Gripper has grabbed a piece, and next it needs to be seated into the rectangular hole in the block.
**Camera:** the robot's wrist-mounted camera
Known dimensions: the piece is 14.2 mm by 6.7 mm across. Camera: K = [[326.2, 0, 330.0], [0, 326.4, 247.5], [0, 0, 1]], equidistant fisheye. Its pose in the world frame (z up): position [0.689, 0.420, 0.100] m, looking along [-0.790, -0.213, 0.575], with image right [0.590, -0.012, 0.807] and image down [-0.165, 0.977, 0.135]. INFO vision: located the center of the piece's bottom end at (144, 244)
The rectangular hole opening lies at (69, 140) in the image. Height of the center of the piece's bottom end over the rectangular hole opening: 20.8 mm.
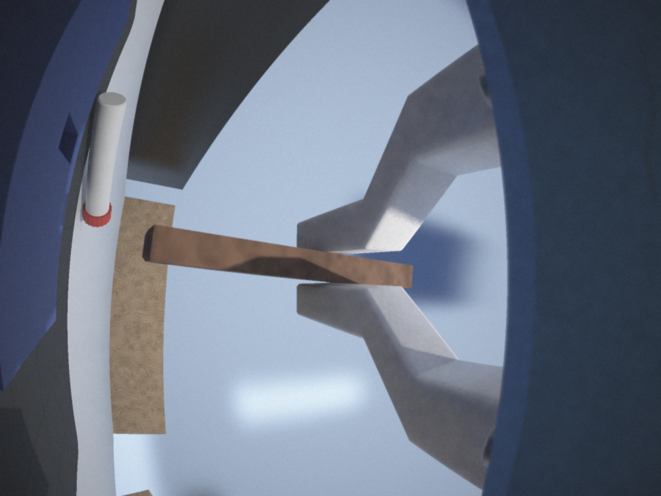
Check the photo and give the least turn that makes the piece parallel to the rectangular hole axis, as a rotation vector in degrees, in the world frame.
[0, 0, 0]
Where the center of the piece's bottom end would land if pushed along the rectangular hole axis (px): (50, 229)
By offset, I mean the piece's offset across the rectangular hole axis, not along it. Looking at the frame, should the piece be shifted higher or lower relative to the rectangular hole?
Higher
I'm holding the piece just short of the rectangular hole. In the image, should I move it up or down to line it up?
up
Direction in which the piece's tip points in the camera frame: [-0.81, -0.14, -0.57]
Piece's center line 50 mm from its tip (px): (340, 270)
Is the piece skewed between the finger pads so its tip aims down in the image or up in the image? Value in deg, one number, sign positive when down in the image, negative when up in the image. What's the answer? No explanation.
-6
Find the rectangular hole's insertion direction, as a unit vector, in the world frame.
[0.00, 0.00, -1.00]
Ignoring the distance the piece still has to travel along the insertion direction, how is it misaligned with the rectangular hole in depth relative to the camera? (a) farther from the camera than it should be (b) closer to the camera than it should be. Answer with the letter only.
b
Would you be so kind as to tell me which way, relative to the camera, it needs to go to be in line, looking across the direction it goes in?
Away from the camera
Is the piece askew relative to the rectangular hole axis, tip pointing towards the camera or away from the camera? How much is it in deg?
0°
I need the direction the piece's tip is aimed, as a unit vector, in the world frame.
[0.00, 0.00, -1.00]
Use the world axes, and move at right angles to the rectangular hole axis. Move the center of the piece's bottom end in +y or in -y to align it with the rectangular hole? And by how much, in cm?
-y, 1.79 cm
